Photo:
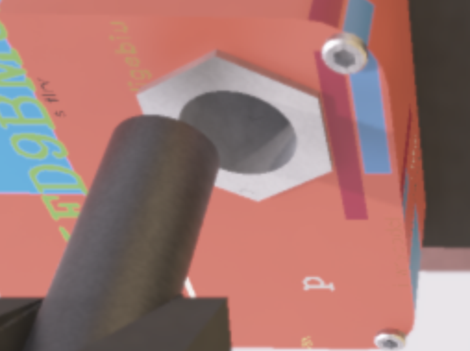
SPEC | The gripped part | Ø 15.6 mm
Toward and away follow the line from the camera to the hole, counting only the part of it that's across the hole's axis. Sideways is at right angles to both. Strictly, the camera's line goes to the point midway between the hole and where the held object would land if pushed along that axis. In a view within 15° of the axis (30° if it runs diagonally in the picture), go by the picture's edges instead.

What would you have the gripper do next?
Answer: Move the gripped part 9.2 mm right and 1.5 mm away from the camera. Then slide it straight in.
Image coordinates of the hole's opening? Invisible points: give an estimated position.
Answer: [238, 134]
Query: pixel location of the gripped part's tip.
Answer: [166, 153]
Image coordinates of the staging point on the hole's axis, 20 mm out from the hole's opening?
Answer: [211, 231]
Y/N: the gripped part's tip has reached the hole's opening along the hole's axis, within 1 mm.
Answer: no
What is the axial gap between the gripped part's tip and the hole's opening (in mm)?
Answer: 9.4
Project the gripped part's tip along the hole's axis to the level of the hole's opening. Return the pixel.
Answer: [180, 109]
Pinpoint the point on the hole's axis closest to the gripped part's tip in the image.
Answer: [226, 178]
